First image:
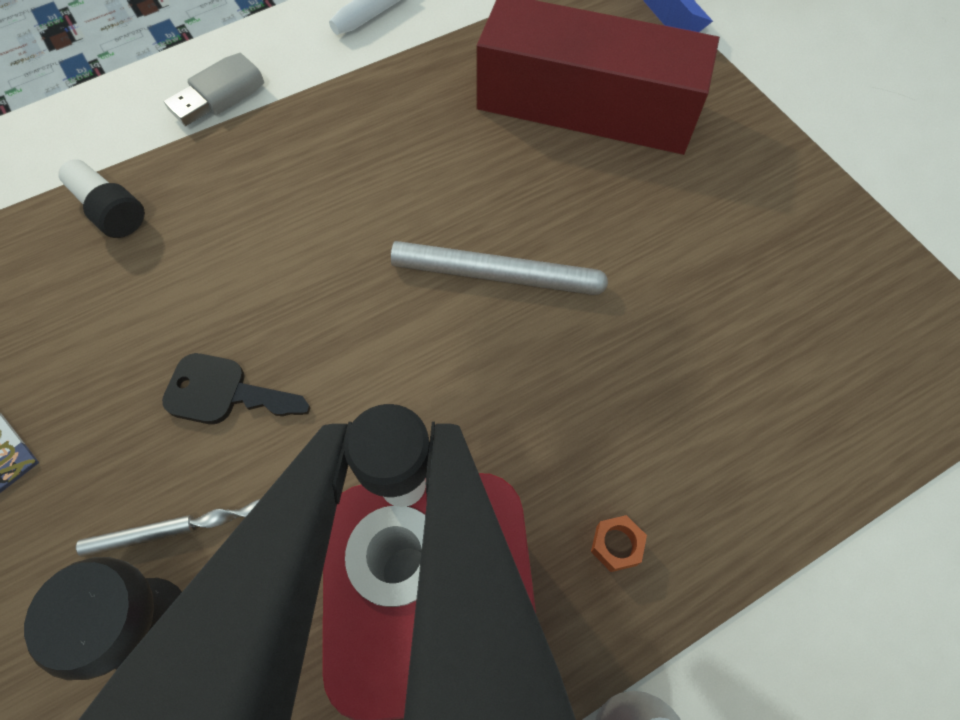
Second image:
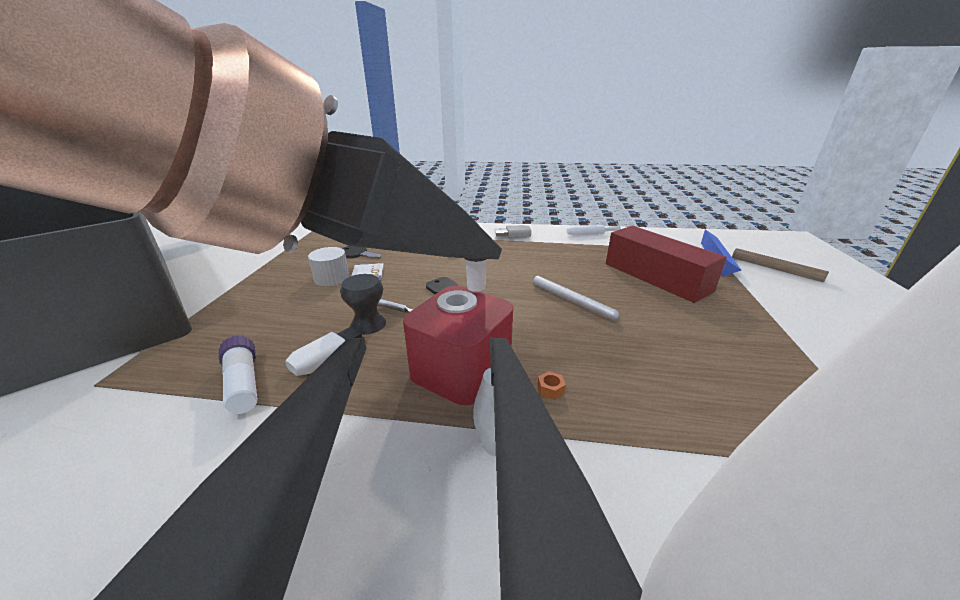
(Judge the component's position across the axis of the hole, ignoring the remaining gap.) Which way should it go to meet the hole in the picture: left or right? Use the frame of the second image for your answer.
Left
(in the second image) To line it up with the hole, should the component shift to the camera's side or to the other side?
the camera's side
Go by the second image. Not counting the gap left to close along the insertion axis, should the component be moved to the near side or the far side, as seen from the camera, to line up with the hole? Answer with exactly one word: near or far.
near
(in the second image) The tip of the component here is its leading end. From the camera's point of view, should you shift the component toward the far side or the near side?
The near side
